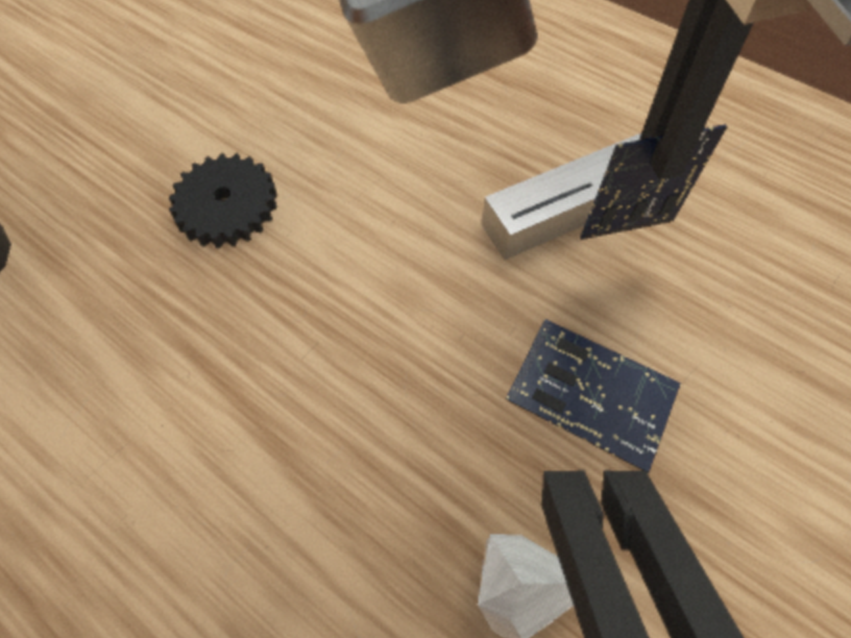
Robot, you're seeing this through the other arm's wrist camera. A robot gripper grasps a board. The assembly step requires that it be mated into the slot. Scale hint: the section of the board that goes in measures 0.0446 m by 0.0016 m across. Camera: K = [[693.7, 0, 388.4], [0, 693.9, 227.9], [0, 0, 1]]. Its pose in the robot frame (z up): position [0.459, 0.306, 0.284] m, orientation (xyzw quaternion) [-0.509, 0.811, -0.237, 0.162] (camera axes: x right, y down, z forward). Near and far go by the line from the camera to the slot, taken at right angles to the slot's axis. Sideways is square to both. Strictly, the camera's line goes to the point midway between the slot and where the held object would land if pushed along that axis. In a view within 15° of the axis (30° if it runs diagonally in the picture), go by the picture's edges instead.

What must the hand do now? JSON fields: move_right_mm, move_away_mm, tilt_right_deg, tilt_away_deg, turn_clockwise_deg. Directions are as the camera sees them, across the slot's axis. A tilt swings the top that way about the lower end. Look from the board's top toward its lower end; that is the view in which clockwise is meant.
{"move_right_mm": -36.5, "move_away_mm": 9.3, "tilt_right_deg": 0, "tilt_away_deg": 0, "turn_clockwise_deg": -13}

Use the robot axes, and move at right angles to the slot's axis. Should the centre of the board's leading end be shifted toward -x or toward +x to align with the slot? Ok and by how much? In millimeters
+x, 34 mm

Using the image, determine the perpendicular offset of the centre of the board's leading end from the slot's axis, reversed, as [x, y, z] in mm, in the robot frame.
[34.2, 15.8, 0.0]

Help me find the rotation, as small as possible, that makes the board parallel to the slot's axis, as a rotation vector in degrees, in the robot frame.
[0, 0, 0]
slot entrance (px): (552, 200)
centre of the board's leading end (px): (626, 229)
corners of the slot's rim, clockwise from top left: (511, 215), (589, 182), (592, 185), (513, 218)
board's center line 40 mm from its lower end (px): (652, 176)
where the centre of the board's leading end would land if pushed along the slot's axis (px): (621, 241)
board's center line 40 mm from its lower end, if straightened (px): (652, 176)
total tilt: 0 deg
